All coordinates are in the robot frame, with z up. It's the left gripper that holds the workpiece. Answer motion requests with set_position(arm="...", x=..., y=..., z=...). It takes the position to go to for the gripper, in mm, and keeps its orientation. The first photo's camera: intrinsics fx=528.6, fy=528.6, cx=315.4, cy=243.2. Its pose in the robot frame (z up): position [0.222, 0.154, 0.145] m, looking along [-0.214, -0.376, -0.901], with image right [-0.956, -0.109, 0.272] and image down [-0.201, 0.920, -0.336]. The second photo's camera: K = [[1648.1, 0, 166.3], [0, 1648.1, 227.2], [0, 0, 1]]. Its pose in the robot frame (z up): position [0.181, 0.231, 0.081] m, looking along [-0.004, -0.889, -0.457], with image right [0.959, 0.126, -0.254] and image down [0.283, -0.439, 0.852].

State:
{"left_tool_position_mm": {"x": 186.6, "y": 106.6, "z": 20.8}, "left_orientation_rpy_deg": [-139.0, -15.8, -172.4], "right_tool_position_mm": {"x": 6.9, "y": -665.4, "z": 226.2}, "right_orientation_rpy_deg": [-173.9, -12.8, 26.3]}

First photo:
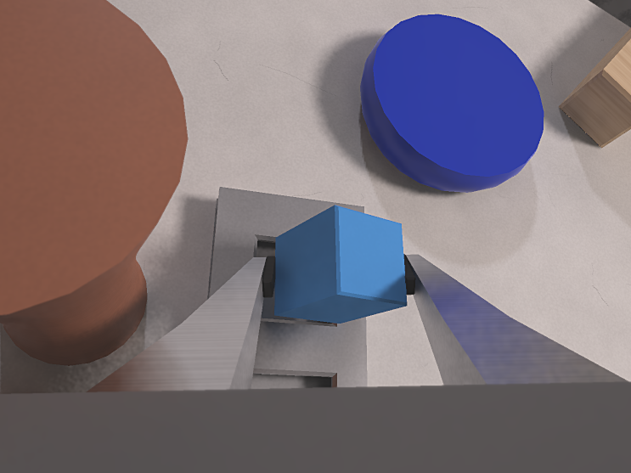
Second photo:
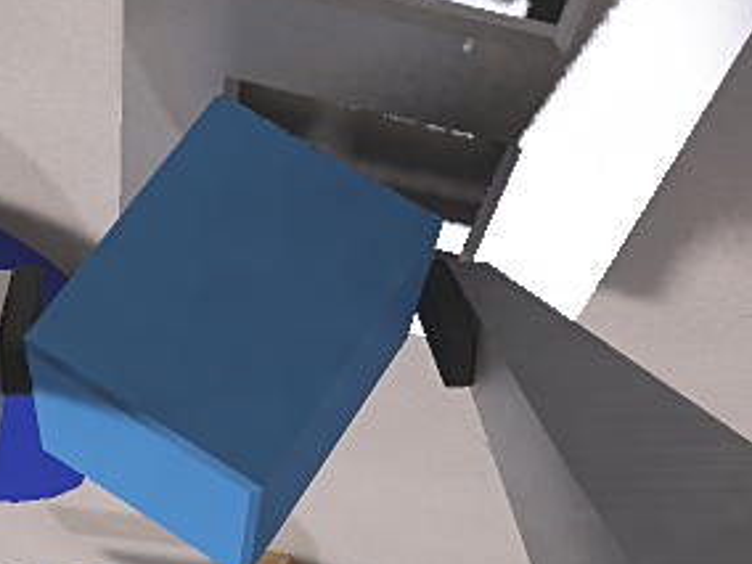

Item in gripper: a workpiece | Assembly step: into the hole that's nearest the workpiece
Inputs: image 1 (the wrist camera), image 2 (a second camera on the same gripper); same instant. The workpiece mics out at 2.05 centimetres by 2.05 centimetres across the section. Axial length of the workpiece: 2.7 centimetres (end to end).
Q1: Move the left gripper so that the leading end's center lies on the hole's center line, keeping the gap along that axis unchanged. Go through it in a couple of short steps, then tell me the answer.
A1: Now at {"x": 186.6, "y": 106.6, "z": 20.8}
Move by {"x": 2.2, "y": -1.3, "z": 0.0}
x: 186.6 + 2.2 = 188.8
y: 106.6 - 1.3 = 105.3
z: 20.8 + 0.0 = 20.8
Answer: set_position(arm="left", x=188.8, y=105.3, z=20.8)
